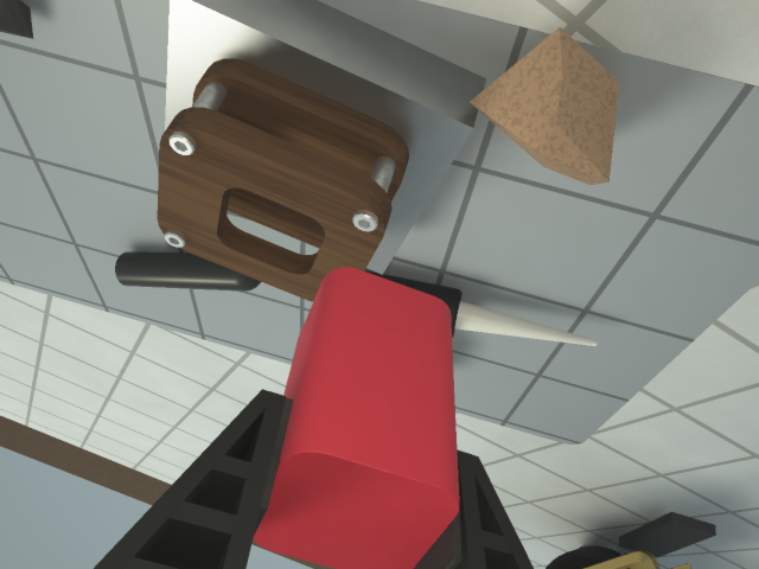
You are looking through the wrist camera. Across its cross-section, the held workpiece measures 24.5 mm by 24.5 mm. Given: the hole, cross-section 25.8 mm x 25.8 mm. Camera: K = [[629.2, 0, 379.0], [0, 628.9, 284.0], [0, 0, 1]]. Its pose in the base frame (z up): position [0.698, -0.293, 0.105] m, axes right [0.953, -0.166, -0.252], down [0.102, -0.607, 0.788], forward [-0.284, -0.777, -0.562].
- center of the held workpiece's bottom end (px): (372, 330)
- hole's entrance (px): (269, 234)
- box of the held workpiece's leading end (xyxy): [291, 259, 460, 392]
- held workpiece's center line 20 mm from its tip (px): (363, 411)
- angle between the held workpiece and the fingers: 0 deg
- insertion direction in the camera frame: [0.25, -0.79, 0.56]
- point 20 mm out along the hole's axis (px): (238, 299)
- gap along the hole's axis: 31 mm
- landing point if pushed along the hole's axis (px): (409, 209)

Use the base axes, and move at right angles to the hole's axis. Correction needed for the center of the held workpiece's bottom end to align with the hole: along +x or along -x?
-x

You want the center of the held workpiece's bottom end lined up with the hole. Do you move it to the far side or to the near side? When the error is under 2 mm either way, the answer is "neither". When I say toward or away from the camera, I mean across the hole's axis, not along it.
far side

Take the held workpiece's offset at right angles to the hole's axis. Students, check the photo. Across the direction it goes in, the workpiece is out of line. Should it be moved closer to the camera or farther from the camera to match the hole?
Farther

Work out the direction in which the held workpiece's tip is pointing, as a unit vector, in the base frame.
[-0.23, -0.28, -0.93]

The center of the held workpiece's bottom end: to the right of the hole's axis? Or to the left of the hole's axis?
right

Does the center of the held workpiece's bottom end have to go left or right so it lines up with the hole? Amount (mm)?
28 mm left

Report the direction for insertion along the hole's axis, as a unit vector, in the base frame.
[0.00, 0.00, -1.00]

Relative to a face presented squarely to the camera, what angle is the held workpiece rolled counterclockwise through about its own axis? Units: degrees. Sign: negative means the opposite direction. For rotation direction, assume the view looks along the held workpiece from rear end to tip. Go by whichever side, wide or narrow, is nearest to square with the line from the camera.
-16

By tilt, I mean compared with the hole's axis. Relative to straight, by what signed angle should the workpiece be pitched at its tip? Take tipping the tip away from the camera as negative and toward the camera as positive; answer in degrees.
+21°

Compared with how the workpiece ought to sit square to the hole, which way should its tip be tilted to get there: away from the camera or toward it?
Toward it
